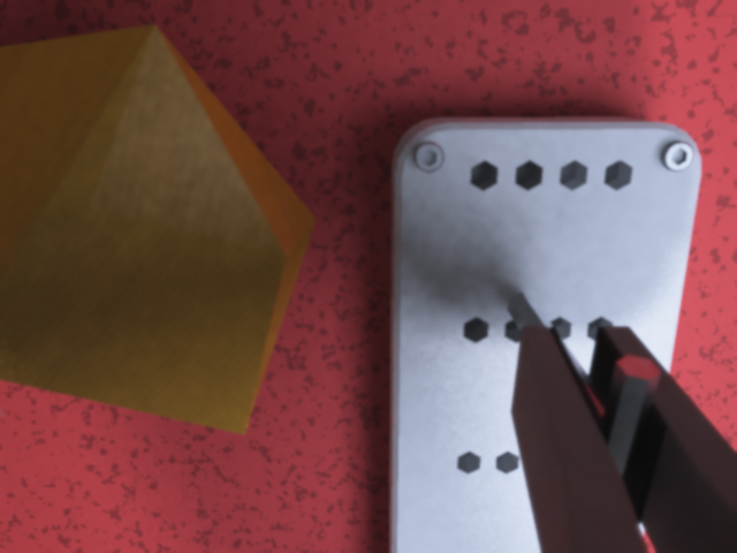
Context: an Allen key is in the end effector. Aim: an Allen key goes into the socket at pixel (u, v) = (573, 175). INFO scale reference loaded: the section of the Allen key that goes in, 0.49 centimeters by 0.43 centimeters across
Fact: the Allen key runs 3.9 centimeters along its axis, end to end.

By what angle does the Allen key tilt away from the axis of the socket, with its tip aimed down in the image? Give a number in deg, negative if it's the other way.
-11
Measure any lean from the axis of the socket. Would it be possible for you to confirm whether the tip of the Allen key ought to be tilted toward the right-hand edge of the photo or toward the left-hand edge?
It ought to be tilted toward the right-hand edge.
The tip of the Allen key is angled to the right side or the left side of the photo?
It is angled to the left side.
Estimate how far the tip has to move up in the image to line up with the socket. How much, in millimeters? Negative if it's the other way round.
22.4
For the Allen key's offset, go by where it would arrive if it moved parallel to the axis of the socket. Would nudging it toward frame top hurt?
No
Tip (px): (518, 302)
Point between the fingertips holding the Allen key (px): (568, 371)
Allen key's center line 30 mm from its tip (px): (594, 414)
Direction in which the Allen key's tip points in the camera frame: [-0.13, -0.47, 0.87]
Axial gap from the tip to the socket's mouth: 2.0 mm
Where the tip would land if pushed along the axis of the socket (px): (516, 299)
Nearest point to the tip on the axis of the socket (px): (577, 177)
